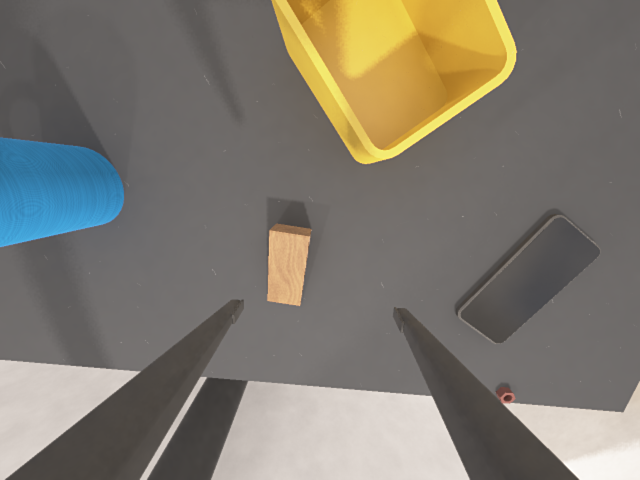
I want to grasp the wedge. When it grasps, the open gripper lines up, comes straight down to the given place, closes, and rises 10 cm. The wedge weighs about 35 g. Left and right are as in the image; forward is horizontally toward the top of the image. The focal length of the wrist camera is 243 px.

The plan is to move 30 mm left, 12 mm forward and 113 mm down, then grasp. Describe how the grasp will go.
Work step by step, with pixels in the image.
Open fingertips: (250, 233) and (332, 237)
Their height above the table: 17 mm
Way in: clear.
The fingers overlap it by 15 mm from their tips.
Width at the pads: 37 mm
Once gripped, the pads press on it about 5° from head-on.
Weight: about 35 g
Center of mass: (288, 258), 26 mm horizontally from the middle of where it's gripped
The pads can hold that.
Answer: It's held firmly, and lifts cleanly.

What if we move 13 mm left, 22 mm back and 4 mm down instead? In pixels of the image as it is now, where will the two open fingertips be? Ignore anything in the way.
(226, 333) and (365, 340)

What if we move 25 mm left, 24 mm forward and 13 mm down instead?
(204, 254) and (346, 261)

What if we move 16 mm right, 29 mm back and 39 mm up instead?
(257, 414) and (451, 425)

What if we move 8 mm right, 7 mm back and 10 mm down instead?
(264, 305) and (401, 312)

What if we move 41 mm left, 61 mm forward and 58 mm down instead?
(206, 185) and (319, 190)

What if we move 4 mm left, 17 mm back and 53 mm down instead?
(263, 288) and (367, 294)

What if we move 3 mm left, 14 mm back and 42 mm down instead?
(260, 291) and (371, 297)

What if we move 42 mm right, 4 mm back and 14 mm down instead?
(322, 298) and (458, 305)
